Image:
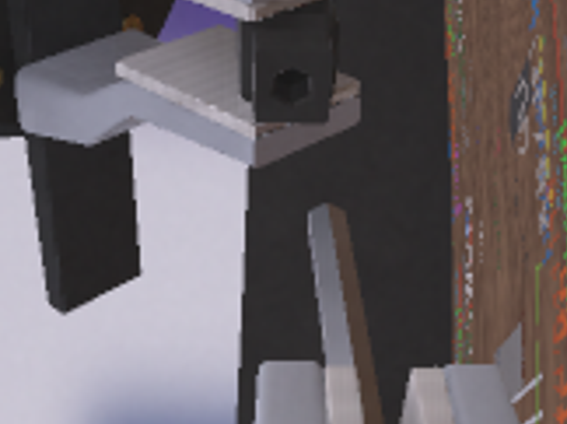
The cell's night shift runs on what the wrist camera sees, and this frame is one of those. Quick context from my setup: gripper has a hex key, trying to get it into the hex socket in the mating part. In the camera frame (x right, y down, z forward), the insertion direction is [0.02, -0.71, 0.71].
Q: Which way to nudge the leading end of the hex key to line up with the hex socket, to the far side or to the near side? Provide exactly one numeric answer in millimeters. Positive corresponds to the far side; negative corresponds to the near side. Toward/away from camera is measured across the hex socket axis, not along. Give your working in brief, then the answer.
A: Tip at [326, 219], hex socket at [293, 87]
Gap along the axis ≈ 30.4 mm
Pushed straight in, it lands at [302, 76]
Its miss has a component of 9.4 px to the near side
Scale that way ≈ 7.23 px/mm
Offset = 9.4 / 7.23 = 1.3 mm
So: 1.3
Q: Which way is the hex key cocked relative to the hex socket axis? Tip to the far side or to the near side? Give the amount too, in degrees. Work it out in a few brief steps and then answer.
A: Tip at [326, 219]
20 mm back along its center line: [347, 348]
If it were straight, that would be at [347, 356]
The difference has a component of 7.6 px to the near side
At about 8.86 px/mm, that's 7.6 / 8.86 = 0.9 mm
Its tail end leans asin(0.9 / 20) = 3° that way, so its tip points to the far side
So: 3 degrees to the far side
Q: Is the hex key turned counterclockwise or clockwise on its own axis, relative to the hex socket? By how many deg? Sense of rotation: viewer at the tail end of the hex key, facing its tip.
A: Hard to tell from this view: probably between 10 degrees clockwise and 18 degrees counterclockwise. A closer look or another angle would help.
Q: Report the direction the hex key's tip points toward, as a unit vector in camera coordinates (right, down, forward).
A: [0.02, -0.68, 0.74]
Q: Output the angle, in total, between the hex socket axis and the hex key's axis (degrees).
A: 2
